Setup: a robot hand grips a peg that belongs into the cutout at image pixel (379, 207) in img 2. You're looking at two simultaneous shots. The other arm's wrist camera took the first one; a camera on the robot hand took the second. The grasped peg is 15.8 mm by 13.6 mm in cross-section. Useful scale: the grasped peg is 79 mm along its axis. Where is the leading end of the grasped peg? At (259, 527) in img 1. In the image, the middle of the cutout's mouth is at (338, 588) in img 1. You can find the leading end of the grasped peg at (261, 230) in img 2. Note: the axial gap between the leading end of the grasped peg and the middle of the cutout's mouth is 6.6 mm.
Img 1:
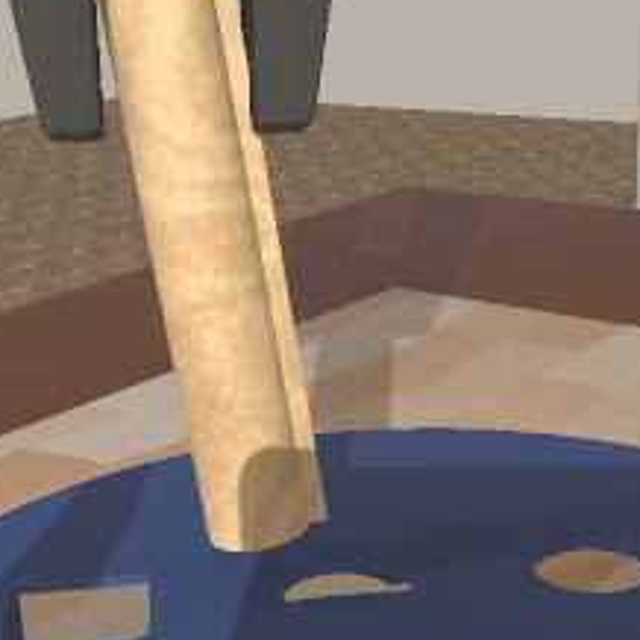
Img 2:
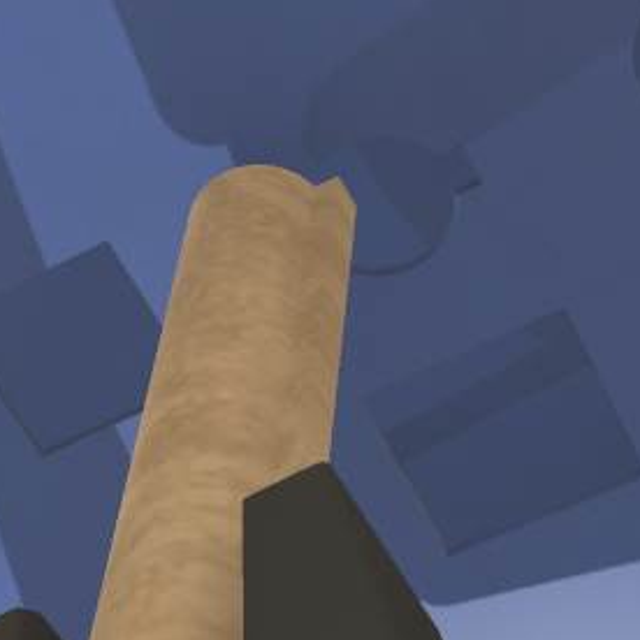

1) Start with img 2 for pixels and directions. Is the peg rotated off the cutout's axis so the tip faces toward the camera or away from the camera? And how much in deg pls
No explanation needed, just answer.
3° toward
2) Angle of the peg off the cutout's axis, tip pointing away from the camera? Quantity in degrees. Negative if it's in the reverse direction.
-3
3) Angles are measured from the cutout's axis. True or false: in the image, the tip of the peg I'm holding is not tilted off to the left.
True
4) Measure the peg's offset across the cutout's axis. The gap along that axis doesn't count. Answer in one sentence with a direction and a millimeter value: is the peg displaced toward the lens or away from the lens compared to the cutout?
It is displaced 2.2 mm toward the lens.
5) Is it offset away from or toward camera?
Toward
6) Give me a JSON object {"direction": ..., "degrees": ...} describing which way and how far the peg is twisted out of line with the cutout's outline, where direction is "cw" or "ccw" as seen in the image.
{"direction": "ccw", "degrees": 2}
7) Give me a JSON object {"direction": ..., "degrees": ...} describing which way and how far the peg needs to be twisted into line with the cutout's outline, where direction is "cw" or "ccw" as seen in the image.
{"direction": "cw", "degrees": 2}
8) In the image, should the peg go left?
No
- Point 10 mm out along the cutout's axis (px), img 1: (335, 517)
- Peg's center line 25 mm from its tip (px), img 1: (225, 349)
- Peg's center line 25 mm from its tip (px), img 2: (233, 386)
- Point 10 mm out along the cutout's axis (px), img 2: (386, 257)
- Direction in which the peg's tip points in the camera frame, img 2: [0.13, -0.64, 0.76]
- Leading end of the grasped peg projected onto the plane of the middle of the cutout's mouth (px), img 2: (260, 197)
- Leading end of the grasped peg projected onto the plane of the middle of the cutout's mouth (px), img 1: (262, 573)
